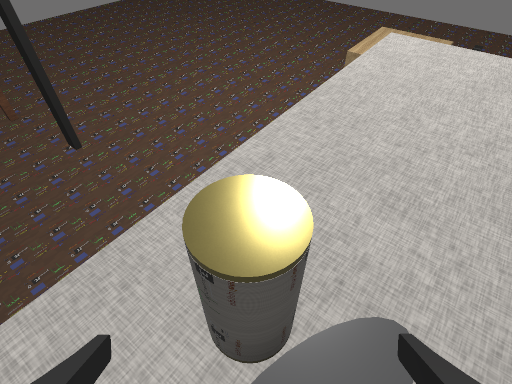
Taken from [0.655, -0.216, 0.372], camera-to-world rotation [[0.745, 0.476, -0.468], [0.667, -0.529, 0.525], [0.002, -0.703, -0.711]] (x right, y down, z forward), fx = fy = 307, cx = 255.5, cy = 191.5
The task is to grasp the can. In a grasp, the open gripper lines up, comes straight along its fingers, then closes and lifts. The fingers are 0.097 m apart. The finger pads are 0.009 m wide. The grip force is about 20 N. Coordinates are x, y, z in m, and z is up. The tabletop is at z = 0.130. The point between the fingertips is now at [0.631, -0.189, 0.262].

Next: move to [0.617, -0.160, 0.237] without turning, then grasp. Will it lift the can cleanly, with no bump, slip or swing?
No

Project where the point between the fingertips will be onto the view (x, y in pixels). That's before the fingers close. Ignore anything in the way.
[273, 292]

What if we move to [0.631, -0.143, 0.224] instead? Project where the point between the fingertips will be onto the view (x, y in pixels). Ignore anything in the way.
[315, 299]

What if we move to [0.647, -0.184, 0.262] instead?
[301, 366]

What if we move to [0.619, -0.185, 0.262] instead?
[237, 314]
